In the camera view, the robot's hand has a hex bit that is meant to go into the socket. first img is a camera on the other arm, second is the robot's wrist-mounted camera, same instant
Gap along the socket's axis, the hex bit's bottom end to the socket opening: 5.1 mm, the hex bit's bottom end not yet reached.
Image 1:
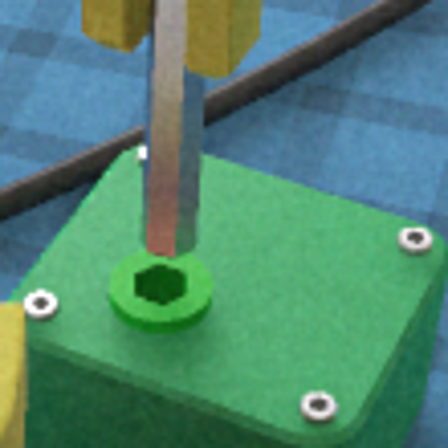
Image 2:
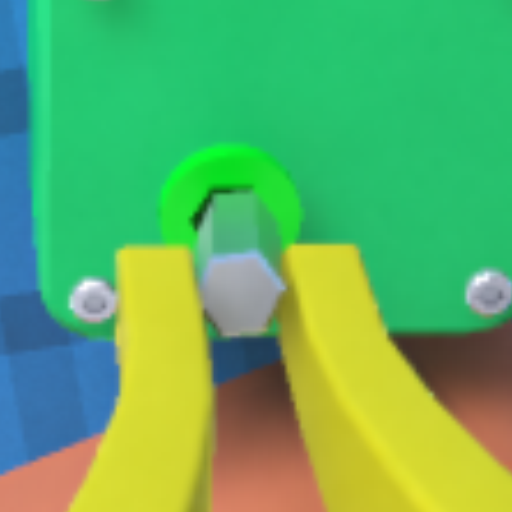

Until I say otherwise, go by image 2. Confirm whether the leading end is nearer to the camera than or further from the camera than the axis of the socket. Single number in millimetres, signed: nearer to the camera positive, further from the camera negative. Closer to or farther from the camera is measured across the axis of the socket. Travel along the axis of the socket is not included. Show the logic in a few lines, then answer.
Image 2: leading end at (238, 226), socket at (230, 219)
Image 1: leading end at (168, 247), socket at (160, 284)
Let g be the gap along the axis, d the offset away from image 2's camera, and s the offset to the right in image 2
s ≈ 0.5 mm
In image 2 it looks 0.7 mm out along the axis: 0.44 g + 0.9 d = 0.7
In image 1 it looks 4.7 mm out along the axis: 0.71 g - 0.69 d - 0.12 s = 4.7
Solving: g = 5.1 mm, d = -1.7 mm
Answer: 1.7

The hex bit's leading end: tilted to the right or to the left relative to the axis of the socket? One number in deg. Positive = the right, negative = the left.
2

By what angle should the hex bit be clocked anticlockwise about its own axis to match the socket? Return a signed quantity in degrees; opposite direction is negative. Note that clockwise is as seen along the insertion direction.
-8

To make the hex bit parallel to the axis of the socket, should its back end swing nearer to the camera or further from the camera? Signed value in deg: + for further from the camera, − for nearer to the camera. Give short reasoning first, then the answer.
If it were straight, the hex bit would be seen about 26° from end-on
It's seen about 9° from end-on
Its back end leans 26 - 9 = 17° nearer to the camera, so its leading end points further from the camera
Answer: 17

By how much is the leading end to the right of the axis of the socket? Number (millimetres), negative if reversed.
0.5

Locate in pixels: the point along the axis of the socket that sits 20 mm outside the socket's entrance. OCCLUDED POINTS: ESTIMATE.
(255, 316)

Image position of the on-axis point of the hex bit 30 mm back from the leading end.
(239, 280)

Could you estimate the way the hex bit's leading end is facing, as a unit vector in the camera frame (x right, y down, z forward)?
[0.10, -0.22, 0.97]

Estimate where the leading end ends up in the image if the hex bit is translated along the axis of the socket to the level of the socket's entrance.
(232, 203)

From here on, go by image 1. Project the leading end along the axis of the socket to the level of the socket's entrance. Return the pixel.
(167, 275)
